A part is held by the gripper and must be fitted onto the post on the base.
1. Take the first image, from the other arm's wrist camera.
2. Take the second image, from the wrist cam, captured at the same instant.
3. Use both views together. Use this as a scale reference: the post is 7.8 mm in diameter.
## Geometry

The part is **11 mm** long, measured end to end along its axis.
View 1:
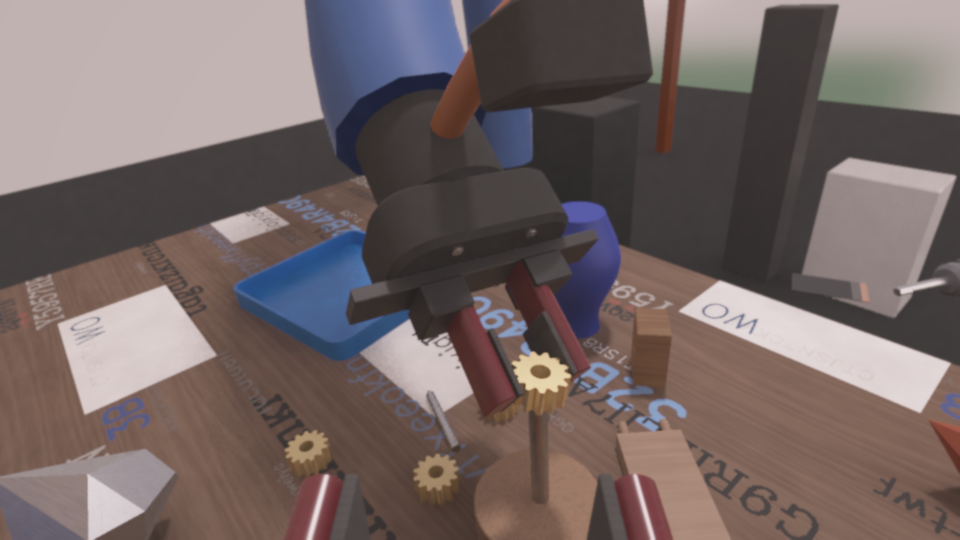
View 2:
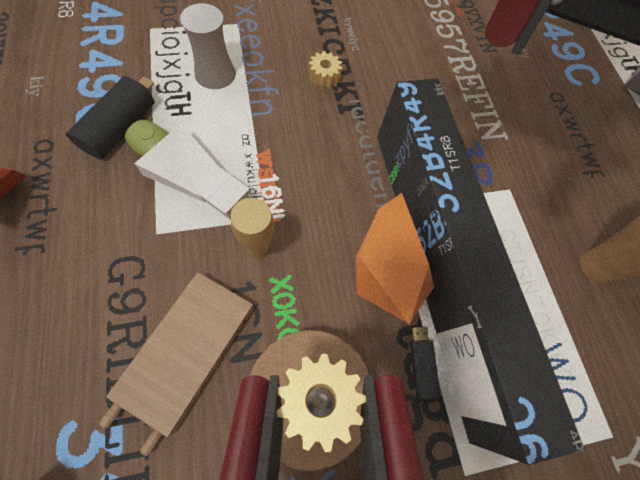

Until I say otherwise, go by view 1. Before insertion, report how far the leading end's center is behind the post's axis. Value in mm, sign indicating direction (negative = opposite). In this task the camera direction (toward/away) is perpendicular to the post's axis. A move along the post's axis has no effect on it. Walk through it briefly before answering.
Leading end at [537, 393], post at [537, 397]
Gap along the axis ≈ 1.6 mm
Pushed straight on, it lands at [537, 396]
Its miss has a component of 0.1 px away from the viewer
Scale that way ≈ 1.78 px/mm
Offset = 0.1 / 1.78 = 0.1 mm
So: 0.1

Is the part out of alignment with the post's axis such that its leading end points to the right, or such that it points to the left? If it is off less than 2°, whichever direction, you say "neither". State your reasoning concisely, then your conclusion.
Leading end at [537, 393]
10 mm back along its center line: [540, 374]
If it were straight, that would be at [536, 373]
The difference has a component of 3.3 px to the right
At about 2.64 px/mm, that's 3.3 / 2.64 = 1.2 mm
Its rear end leans asin(1.2 / 10) = 7° that way, so its leading end points to the left
So: Left

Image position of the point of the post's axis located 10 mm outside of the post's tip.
[537, 377]

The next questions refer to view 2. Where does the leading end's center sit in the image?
[320, 402]

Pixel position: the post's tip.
[320, 401]

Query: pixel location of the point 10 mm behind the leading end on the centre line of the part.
[320, 400]

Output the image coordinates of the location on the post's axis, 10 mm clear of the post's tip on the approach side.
[323, 403]

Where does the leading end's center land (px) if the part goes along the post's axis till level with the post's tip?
[320, 401]
